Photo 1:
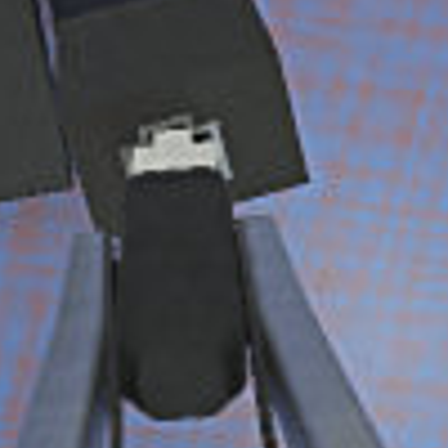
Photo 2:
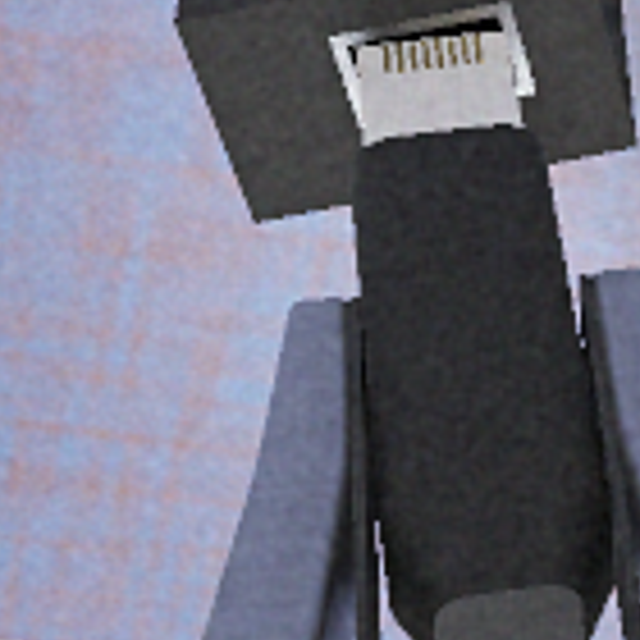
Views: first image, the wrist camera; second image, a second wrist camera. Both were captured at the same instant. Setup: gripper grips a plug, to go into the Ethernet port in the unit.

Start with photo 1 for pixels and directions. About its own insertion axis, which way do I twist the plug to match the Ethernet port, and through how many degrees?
Counterclockwise, through 10 degrees.
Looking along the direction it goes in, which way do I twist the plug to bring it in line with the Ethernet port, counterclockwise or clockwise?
Twist it 10° counterclockwise.
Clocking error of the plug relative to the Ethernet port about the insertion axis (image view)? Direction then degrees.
CW 10 deg
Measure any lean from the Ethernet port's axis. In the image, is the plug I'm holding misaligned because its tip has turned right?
Yes
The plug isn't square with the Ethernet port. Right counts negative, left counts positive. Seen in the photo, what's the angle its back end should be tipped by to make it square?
-4°
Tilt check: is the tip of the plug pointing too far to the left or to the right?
right
